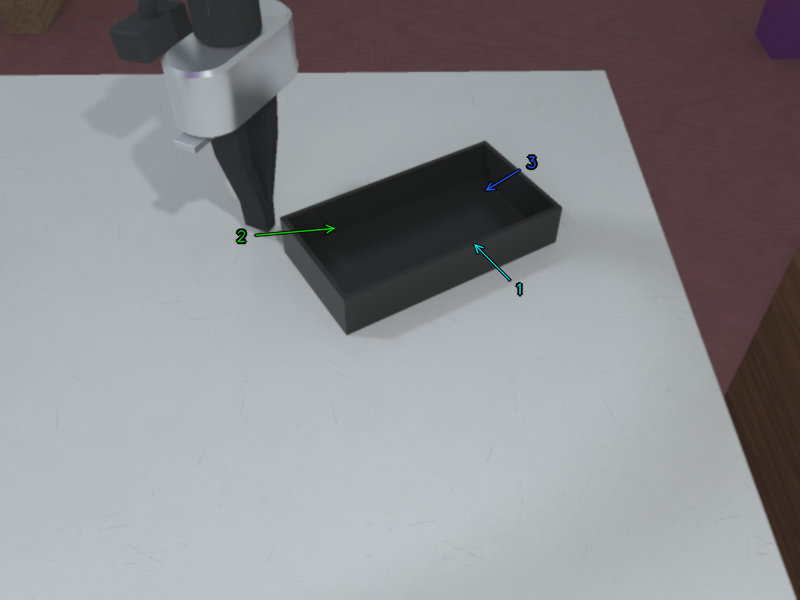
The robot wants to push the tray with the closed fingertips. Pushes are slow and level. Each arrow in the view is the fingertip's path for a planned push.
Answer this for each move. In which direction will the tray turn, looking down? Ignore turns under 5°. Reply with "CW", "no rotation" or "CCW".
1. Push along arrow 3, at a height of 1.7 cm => no rotation
